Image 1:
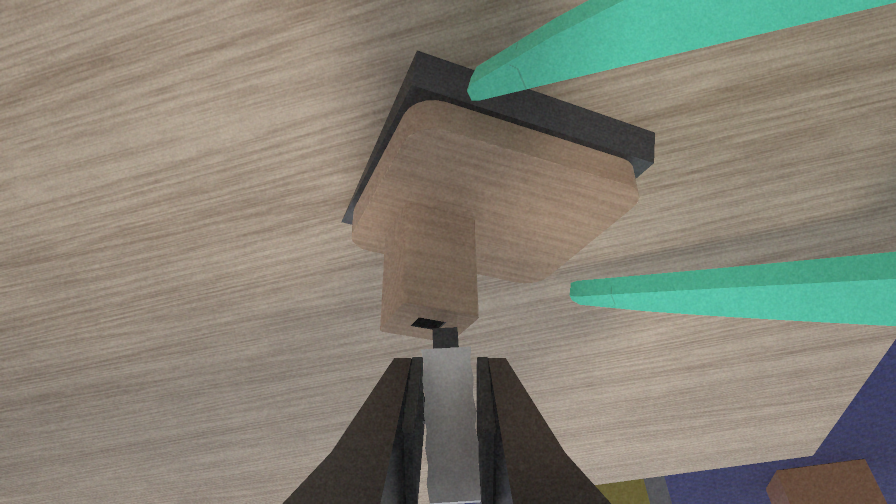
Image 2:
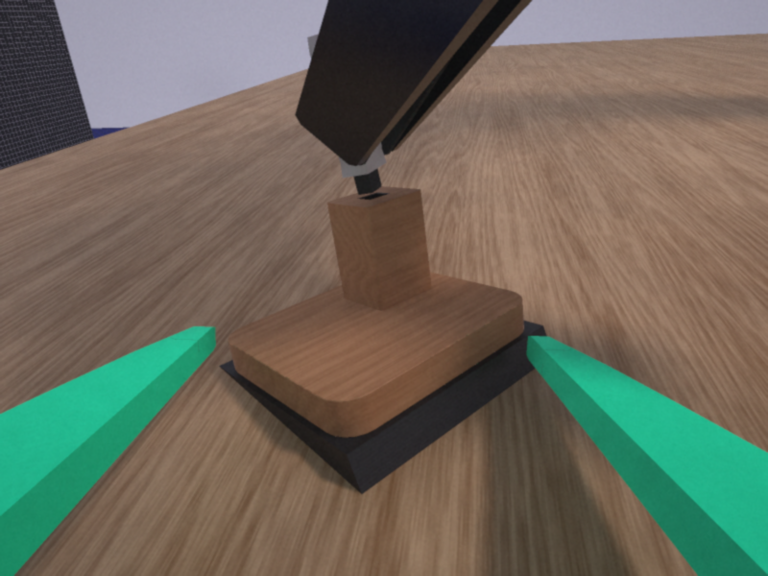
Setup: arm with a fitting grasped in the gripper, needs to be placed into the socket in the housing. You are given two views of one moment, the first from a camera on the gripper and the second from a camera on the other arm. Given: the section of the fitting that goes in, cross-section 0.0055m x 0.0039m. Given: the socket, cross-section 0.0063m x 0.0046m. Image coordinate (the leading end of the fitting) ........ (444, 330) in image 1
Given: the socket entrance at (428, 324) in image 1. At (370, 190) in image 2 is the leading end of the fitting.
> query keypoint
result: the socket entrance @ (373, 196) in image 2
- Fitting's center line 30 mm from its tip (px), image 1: (453, 475)
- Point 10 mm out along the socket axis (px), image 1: (428, 366)
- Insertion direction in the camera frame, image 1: [0.00, -0.86, 0.52]
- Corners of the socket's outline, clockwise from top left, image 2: (357, 198), (377, 192), (389, 193), (369, 199)
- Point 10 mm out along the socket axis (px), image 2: (367, 154)
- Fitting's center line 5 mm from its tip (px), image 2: (365, 170)
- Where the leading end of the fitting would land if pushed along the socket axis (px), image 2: (371, 199)
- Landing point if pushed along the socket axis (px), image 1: (444, 321)
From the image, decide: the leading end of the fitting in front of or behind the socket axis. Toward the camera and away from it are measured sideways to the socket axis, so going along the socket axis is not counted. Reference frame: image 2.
In front
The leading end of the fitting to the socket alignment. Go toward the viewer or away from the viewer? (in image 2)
Away
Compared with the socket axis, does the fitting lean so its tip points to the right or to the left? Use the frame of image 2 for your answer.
Right
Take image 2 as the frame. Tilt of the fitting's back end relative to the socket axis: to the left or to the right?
Left
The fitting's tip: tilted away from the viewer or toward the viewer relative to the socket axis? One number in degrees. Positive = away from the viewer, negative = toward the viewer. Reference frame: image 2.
0
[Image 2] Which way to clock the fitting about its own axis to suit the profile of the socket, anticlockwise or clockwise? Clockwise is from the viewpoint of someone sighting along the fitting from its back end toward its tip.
Clockwise
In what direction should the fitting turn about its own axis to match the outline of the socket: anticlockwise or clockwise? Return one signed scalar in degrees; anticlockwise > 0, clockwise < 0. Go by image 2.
-25
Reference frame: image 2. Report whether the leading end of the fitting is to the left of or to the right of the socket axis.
Left
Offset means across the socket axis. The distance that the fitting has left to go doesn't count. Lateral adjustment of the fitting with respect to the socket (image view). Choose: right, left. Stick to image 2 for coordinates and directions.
Right
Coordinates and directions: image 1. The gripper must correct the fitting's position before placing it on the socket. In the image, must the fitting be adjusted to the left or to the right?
To the left
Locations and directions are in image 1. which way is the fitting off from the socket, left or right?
right
